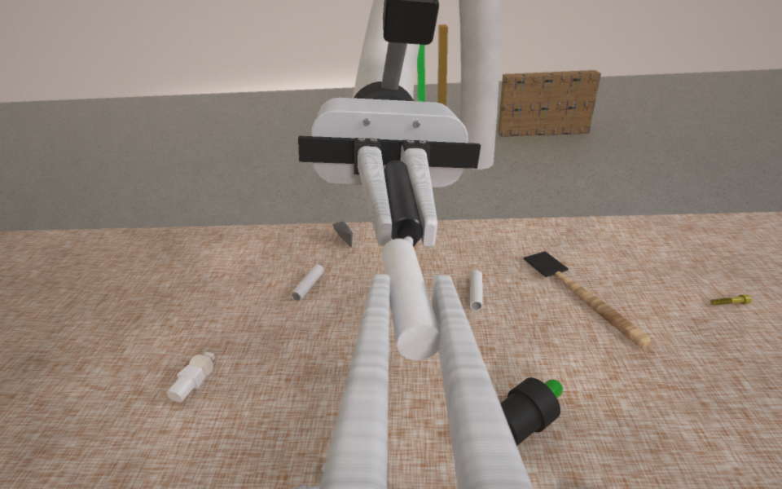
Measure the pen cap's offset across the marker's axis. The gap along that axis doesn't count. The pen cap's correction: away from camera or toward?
Away from the camera.
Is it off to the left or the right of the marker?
left
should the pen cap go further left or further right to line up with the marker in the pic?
further right
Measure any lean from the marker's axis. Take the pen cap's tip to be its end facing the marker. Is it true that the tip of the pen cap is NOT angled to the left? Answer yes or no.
no
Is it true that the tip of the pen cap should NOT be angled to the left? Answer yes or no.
yes
